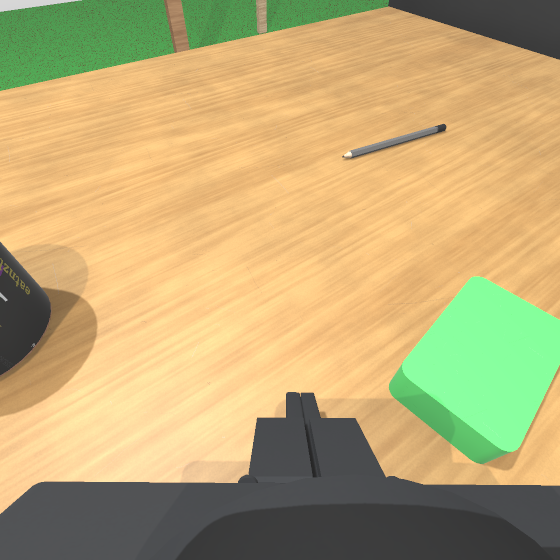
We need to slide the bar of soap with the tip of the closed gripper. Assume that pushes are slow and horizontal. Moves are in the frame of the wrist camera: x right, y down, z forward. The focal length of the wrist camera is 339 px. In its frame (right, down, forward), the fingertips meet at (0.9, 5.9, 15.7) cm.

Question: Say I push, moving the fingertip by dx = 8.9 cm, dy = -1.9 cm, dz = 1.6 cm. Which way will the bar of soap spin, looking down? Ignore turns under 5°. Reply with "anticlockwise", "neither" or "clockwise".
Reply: neither

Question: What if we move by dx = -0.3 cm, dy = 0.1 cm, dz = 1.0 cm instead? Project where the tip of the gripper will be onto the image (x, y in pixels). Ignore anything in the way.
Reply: (292, 403)

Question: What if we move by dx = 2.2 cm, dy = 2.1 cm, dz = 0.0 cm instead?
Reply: (348, 454)

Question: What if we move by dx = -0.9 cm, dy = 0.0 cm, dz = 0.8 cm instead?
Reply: (280, 401)
